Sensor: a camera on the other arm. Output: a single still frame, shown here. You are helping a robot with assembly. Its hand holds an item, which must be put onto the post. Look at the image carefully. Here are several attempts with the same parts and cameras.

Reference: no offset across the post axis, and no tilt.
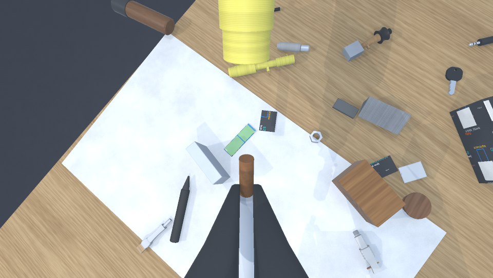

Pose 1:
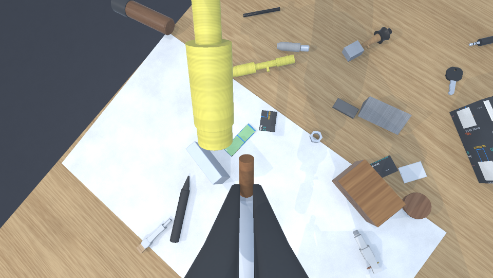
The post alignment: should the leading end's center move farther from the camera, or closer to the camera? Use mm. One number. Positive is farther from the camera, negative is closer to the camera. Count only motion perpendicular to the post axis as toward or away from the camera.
-13

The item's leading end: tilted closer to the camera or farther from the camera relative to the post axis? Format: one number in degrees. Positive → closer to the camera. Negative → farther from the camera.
0.1

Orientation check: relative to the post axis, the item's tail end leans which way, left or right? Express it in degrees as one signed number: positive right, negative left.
0.1

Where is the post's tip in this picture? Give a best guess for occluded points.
(246, 158)

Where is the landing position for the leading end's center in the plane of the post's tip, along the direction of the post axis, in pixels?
(215, 143)

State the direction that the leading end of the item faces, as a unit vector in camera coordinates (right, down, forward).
[0.00, 0.86, 0.51]

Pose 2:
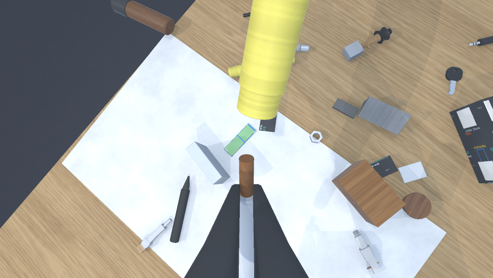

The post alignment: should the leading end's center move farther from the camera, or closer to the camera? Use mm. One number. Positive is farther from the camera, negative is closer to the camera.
-2

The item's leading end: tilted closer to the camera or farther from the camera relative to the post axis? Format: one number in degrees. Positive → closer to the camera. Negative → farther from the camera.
1.1

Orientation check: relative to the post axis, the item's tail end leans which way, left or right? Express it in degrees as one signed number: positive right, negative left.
10.3

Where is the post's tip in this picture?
(246, 158)

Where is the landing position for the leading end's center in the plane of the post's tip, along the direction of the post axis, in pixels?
(255, 155)

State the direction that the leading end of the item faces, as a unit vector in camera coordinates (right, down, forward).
[-0.18, 0.85, 0.49]

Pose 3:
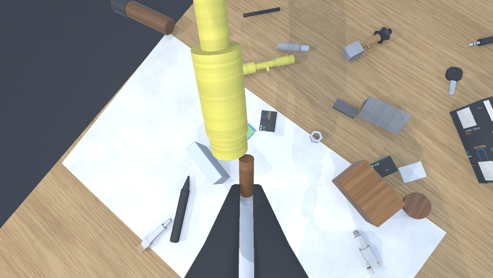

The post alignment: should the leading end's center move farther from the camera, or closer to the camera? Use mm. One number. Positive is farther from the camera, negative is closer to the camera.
-5

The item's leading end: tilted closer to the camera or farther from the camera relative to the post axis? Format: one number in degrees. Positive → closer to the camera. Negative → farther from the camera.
-3.0

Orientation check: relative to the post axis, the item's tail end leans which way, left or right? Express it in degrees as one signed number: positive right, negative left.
-4.4

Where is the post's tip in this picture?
(246, 158)

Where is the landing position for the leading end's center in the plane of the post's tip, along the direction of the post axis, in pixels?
(229, 152)

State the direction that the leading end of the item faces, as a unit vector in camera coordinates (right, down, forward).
[0.08, 0.83, 0.56]

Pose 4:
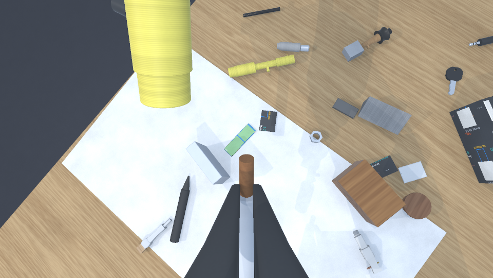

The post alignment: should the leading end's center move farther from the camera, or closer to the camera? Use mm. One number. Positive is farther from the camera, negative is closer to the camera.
7

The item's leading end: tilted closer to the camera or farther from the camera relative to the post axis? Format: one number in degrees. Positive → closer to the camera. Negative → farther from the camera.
4.2

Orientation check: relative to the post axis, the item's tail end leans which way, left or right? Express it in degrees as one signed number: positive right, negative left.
3.8

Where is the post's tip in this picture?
(246, 158)

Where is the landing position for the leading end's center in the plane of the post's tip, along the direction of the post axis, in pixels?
(178, 175)

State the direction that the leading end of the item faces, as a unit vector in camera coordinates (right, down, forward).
[-0.05, 0.90, 0.44]

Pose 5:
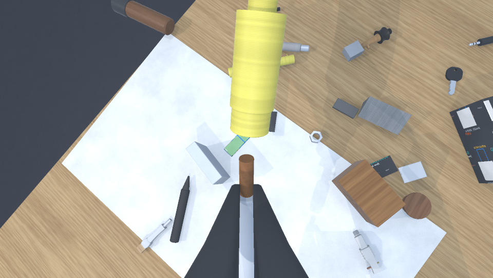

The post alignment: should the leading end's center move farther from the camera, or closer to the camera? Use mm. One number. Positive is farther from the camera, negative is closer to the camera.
-3

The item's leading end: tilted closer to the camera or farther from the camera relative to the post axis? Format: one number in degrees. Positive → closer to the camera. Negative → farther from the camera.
7.7

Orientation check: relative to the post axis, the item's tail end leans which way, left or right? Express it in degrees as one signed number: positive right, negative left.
5.4

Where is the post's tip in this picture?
(246, 158)

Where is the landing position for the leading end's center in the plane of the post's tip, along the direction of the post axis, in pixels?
(249, 154)

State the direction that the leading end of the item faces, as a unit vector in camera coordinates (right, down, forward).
[-0.09, 0.92, 0.39]

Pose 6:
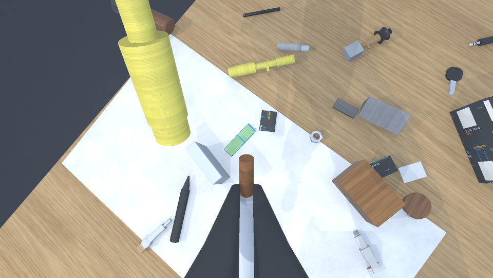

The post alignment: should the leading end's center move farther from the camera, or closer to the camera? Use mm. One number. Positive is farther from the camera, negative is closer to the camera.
-18

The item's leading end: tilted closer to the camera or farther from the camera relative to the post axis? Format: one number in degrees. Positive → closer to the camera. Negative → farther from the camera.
-7.0

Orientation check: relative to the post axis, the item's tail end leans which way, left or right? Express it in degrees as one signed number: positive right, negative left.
-5.2

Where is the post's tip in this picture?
(246, 158)

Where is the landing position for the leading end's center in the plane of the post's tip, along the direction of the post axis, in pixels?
(174, 142)

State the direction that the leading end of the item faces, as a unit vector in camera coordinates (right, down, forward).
[0.07, 0.78, 0.62]

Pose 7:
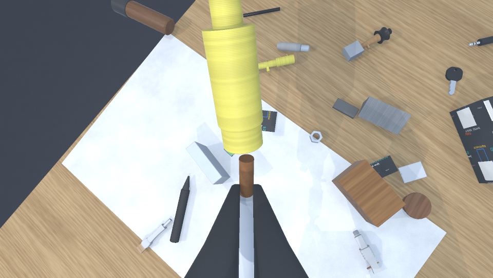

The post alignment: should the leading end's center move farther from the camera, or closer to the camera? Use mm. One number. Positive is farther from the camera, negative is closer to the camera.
2

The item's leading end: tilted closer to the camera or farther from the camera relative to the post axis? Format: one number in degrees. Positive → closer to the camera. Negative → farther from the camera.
3.6

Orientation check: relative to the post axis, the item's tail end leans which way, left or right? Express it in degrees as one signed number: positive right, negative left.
-6.2

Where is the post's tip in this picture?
(246, 158)

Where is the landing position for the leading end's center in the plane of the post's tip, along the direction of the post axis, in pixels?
(243, 161)

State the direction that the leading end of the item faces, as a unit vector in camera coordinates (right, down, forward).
[0.11, 0.88, 0.45]
